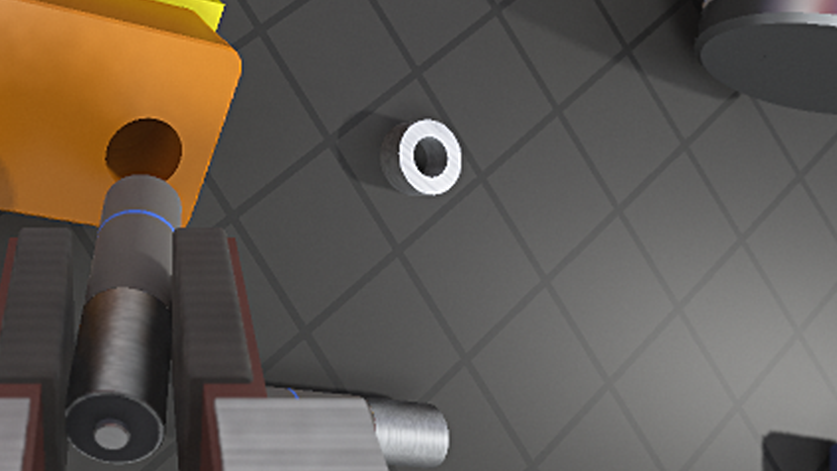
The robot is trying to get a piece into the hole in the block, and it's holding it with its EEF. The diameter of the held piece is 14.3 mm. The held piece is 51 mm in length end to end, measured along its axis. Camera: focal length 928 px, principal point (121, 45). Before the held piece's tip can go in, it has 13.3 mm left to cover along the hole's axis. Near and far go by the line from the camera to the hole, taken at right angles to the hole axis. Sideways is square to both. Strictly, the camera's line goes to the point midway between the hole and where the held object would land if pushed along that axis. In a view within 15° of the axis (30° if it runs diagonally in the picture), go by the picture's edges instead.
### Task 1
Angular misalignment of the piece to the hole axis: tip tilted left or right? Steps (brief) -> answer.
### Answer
Tip at (142, 205)
50 mm back along its center line: (112, 429)
If it were straight, that would be at (231, 383)
The difference has a component of 128.5 px left
At about 7.45 px/mm, that's 128.5 / 7.45 = 17.2 mm
Its back end leans asin(17.2 / 50) = 20° that way, so its tip points right
=> Right

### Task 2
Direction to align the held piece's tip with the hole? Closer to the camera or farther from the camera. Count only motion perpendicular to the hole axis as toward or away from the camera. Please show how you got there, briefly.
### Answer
Tip at (142, 205), hole at (144, 154)
Gap along the axis ≈ 13.3 mm
Pushed straight in, it lands at (127, 173)
Its miss has a component of 8.5 px farther from the camera
Scale that way ≈ 4.47 px/mm
Offset = 8.5 / 4.47 = 1.9 mm
=> Closer

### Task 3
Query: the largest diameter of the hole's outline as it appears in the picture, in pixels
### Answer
79

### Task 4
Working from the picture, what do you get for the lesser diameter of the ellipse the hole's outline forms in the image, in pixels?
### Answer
69

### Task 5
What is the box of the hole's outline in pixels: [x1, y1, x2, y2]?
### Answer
[105, 118, 182, 190]

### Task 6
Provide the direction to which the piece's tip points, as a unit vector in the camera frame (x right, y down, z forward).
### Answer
[0.10, -0.46, 0.88]

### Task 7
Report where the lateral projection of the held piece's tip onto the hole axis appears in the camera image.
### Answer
(161, 185)
